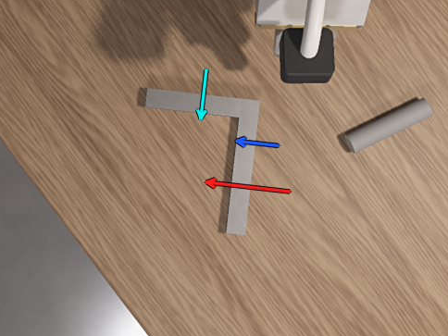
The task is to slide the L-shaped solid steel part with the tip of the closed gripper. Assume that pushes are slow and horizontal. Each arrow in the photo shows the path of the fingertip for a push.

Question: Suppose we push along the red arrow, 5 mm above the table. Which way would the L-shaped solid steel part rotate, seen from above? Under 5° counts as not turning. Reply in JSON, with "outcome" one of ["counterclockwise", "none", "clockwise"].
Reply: {"outcome": "clockwise"}

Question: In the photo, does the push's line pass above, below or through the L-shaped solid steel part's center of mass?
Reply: Below it

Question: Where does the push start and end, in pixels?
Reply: From (289, 191) to (206, 182)
